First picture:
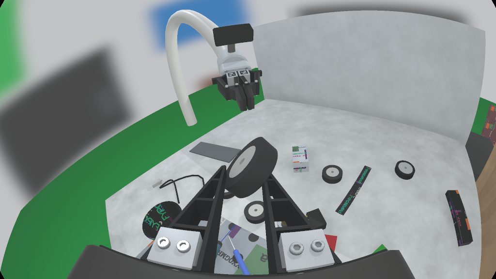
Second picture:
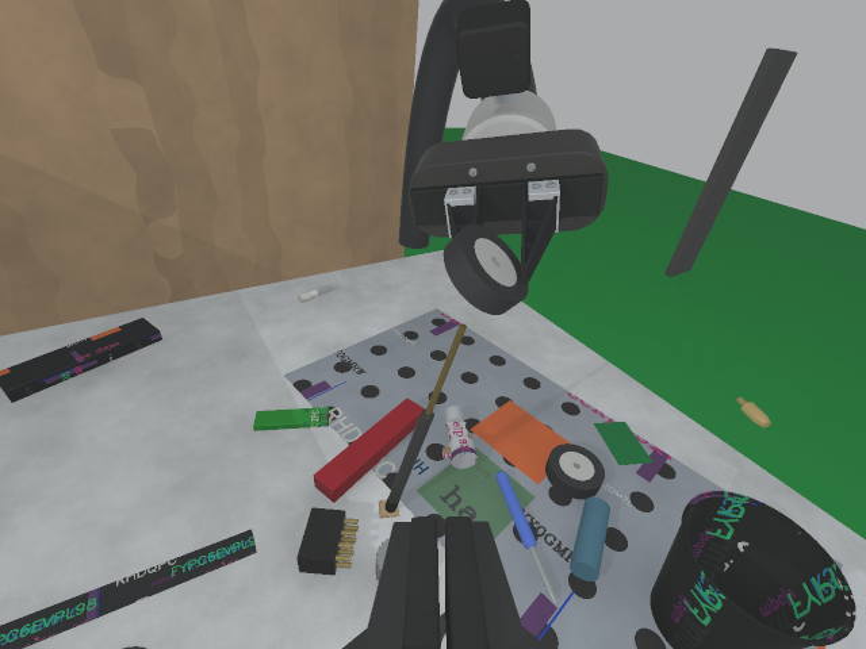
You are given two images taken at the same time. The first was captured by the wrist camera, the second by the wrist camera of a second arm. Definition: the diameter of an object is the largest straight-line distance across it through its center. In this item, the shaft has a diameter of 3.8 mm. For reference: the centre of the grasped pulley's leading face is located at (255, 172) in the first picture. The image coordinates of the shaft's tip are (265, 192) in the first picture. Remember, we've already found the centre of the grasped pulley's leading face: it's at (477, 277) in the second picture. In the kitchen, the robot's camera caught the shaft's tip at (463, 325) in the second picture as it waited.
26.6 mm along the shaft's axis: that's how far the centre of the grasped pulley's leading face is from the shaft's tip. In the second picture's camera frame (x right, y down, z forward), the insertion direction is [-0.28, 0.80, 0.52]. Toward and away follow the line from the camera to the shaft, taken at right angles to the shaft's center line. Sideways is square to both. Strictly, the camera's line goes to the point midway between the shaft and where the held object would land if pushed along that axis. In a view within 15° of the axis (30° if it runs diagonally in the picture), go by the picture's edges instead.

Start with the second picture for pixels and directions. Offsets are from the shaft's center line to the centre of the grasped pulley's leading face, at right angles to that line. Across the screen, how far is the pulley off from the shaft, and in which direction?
2.5 mm to the left
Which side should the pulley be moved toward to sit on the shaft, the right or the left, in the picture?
right
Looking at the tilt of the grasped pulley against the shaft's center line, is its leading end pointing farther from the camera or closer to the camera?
farther
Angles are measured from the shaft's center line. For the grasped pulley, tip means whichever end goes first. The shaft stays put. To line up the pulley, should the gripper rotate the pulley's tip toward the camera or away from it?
Rotate the tip 10° toward the camera.
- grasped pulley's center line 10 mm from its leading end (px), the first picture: (245, 164)
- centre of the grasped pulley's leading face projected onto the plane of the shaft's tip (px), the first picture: (268, 193)
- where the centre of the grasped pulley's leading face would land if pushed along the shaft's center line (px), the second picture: (459, 322)
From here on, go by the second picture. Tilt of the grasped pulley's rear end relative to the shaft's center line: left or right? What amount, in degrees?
right, 25 degrees
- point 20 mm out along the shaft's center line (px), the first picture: (256, 177)
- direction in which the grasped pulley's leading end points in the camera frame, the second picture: [-0.61, 0.48, 0.63]
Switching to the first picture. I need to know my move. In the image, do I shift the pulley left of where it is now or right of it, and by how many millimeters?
Left of it, 1.6 mm
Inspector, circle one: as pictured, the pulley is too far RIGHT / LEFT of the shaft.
Right
